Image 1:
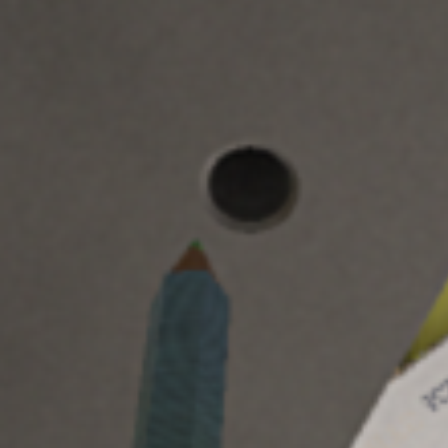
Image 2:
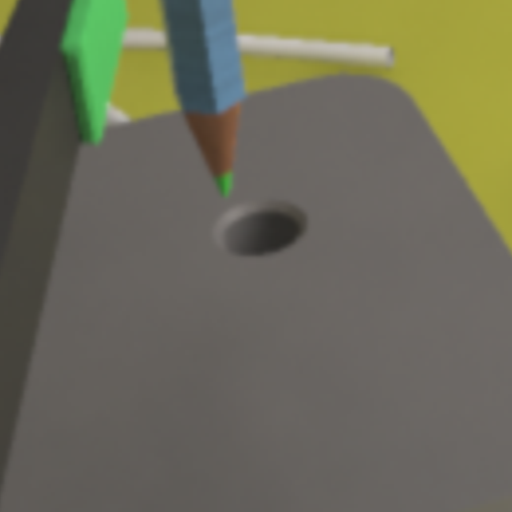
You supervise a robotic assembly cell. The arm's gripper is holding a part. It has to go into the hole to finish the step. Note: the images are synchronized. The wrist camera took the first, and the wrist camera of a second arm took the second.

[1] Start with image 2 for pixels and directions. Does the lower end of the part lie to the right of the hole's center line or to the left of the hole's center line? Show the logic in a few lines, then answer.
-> Leading end at (224, 194), hole at (260, 227)
Gap along the axis ≈ 8.9 mm
Pushed straight in, it lands at (234, 256)
Its miss has a component of 30.0 px left
Scale that way ≈ 8.48 px/mm
Offset = 30.0 / 8.48 = 3.5 mm
Final answer: left
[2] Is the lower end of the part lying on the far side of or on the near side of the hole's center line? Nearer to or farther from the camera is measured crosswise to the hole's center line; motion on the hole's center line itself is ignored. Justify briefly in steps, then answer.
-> Image 2: leading end at (224, 194), hole at (260, 227)
Image 1: leading end at (196, 242), hole at (249, 188)
Let g be the gap along the axis, d the offset away from image 2's camera, and s the offset to the right in image 2
s ≈ -3.5 mm
In image 2 it looks 4.4 mm out along the axis: 0.82 g + 0.57 d + 0.01 s = 4.4
In image 1 it looks 6.2 mm out along the axis: 0.44 g - 0.78 d + 0.45 s = 6.2
Solving: g = 8.9 mm, d = -5.0 mm
Final answer: near side
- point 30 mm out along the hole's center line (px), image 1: (242, 319)
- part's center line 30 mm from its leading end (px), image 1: (182, 384)
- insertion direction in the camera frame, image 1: [0.03, -0.59, 0.81]
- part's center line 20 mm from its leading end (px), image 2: (201, 44)
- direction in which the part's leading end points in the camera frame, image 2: [0.07, 0.88, 0.46]
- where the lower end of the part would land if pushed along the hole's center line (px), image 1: (199, 206)
